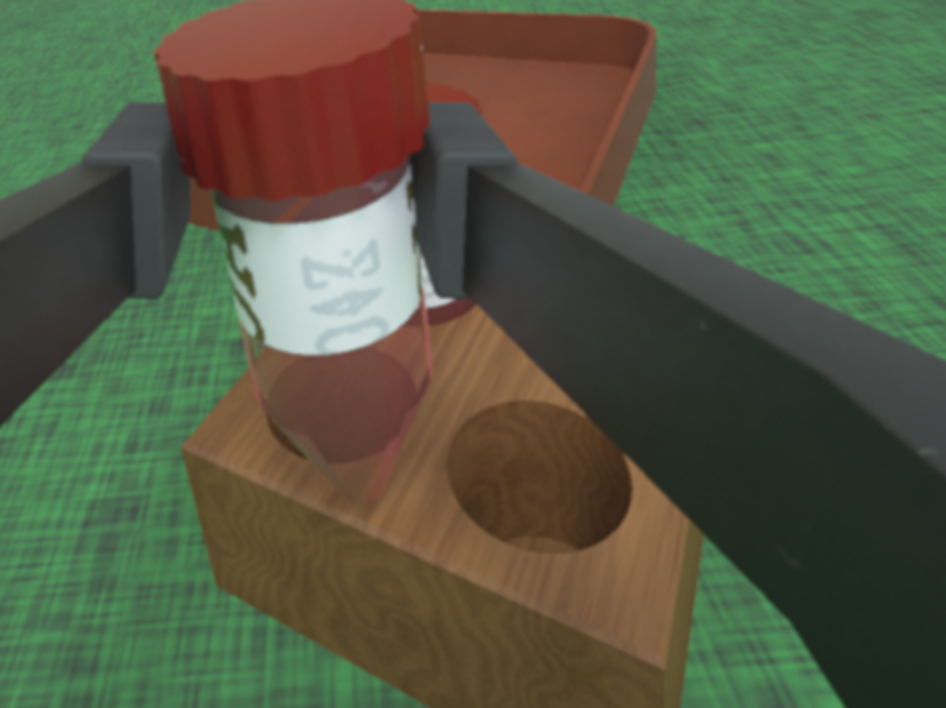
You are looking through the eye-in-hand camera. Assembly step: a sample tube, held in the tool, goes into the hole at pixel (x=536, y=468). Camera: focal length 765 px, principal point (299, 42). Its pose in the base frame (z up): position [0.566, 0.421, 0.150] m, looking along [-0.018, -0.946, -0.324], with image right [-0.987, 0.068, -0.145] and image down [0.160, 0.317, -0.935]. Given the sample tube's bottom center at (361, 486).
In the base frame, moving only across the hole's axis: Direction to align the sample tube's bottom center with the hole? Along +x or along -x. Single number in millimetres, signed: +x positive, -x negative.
-28.9
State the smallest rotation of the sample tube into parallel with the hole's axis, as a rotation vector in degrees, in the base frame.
[0, 0, 0]
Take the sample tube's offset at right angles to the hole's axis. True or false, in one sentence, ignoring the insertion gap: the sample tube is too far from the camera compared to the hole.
False, it is not too far from the camera.
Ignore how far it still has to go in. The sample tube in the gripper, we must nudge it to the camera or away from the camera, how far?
Away from the camera, 7.3 mm.
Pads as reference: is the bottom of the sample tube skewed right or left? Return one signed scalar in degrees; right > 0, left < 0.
9
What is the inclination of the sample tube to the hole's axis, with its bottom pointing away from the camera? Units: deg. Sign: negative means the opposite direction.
0
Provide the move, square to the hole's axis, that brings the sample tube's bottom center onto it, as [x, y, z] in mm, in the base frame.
[-28.9, -2.7, 0.0]
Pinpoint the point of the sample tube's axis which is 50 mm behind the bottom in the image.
(316, 214)
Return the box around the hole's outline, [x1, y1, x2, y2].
[446, 400, 632, 553]
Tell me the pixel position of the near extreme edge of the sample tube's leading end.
(361, 505)
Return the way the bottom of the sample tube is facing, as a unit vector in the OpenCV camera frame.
[0.15, 0.93, 0.33]
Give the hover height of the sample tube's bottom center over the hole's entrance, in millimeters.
5.9 mm
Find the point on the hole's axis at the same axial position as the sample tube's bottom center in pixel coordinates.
(534, 441)
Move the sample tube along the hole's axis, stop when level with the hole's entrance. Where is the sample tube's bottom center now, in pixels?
(366, 513)
